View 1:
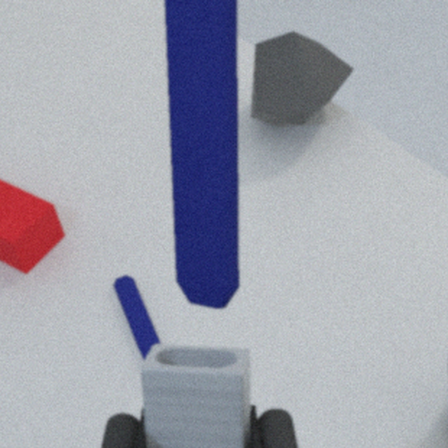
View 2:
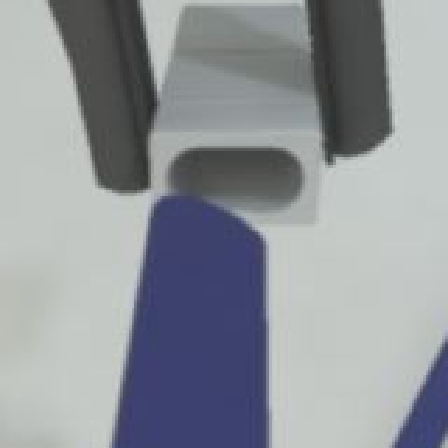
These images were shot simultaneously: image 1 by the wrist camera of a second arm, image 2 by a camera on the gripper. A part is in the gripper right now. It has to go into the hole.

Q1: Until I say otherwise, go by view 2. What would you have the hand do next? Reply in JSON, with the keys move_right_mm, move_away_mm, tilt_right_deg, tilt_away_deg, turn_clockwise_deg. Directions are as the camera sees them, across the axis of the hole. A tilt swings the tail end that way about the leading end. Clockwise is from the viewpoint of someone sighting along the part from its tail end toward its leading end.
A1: {"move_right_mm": 2.6, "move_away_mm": -0.3, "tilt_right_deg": 0, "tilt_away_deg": -4, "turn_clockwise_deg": -26}

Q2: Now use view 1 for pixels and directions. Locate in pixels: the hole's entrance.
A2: (196, 357)

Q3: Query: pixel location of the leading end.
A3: (207, 304)

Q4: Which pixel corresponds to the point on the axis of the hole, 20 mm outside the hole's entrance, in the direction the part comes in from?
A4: (192, 259)

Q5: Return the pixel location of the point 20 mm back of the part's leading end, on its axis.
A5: (204, 197)

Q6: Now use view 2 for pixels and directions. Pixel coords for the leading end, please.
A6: (209, 216)

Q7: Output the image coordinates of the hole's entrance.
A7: (234, 180)

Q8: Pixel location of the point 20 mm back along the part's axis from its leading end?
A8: (203, 305)

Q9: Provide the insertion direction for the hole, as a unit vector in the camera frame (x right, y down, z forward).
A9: [0.10, -0.56, 0.83]

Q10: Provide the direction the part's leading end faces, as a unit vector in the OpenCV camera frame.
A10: [0.10, -0.61, 0.79]

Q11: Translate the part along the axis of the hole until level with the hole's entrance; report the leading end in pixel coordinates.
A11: (212, 181)

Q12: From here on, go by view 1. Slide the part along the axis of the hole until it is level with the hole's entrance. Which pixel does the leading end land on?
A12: (209, 357)

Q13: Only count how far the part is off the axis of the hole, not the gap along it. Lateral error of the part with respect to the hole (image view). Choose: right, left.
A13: Right

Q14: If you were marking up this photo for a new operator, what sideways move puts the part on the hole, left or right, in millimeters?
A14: Left, 3 mm
